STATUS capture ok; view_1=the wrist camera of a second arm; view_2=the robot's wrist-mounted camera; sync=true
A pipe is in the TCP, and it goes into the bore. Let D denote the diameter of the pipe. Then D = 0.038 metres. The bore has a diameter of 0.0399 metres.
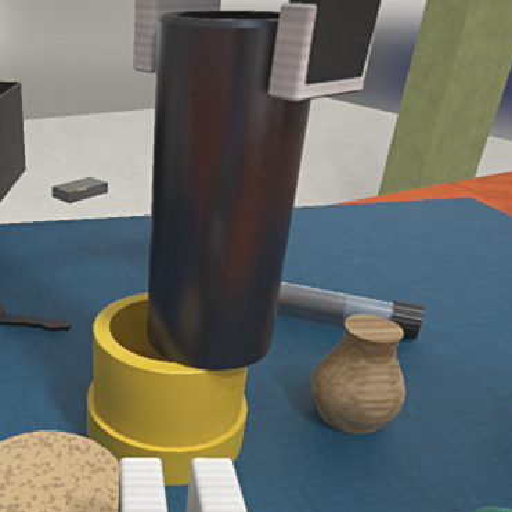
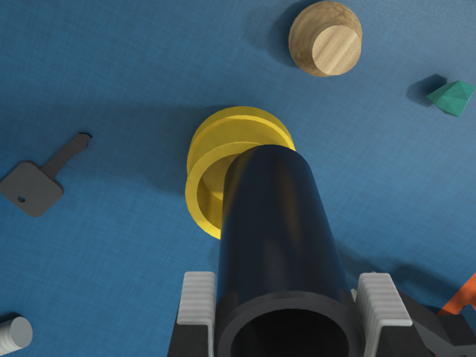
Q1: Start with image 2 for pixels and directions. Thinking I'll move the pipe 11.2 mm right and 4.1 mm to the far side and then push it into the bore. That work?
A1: Not yet. That move goes the wrong way. Move the pipe 11.2 mm left and 4.1 mm to the far side. Then guide it straight in.
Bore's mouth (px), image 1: [171, 327]
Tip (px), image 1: [208, 335]
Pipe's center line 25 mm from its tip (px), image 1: [215, 261]
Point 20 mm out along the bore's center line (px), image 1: [176, 269]
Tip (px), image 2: [268, 185]
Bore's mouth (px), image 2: [243, 196]
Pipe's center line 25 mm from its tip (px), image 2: [272, 217]
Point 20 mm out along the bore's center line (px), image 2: [244, 220]
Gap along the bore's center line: 0.4 mm
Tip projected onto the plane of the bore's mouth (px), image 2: [268, 185]
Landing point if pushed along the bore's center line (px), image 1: [208, 336]

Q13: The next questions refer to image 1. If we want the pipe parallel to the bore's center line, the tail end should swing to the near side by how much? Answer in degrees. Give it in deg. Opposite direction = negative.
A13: 0
